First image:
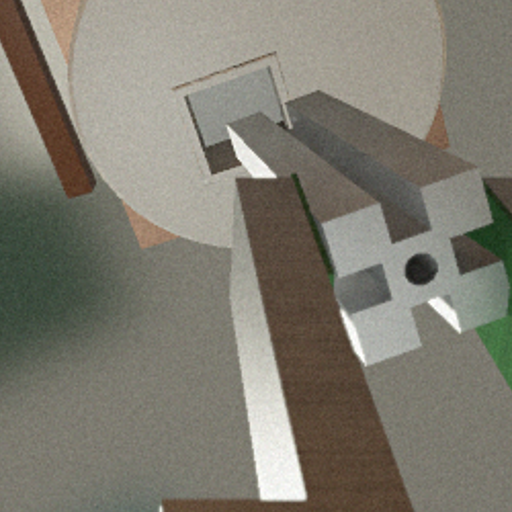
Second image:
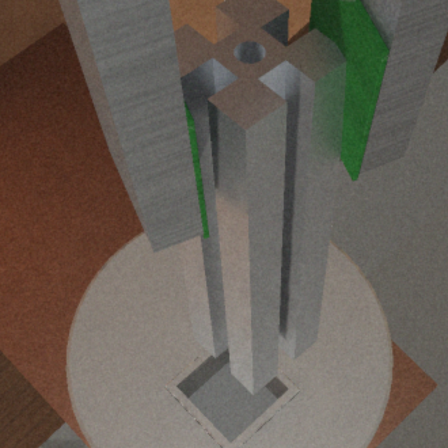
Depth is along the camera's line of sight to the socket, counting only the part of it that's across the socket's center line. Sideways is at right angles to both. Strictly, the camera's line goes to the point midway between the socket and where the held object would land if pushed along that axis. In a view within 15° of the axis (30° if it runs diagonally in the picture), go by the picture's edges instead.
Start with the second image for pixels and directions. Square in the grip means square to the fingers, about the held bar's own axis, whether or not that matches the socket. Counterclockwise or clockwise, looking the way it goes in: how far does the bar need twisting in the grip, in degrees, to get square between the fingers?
clockwise, 20 degrees
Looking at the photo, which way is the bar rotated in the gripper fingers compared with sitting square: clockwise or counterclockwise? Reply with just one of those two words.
counterclockwise
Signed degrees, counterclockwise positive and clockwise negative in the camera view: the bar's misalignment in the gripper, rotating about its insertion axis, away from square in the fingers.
20°
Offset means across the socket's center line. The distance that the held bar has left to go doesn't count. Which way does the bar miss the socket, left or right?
right
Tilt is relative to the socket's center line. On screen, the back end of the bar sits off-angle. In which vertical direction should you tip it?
Down
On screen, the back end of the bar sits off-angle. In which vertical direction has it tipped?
Up
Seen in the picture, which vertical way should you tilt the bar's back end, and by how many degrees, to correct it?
Down, 10°
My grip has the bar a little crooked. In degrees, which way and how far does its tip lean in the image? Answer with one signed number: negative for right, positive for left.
-2°
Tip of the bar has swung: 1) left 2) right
2
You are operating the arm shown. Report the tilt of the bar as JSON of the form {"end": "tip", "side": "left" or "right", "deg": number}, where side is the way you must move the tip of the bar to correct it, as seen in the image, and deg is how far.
{"end": "tip", "side": "left", "deg": 2}
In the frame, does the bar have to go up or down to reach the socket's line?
It has to go down in the frame.
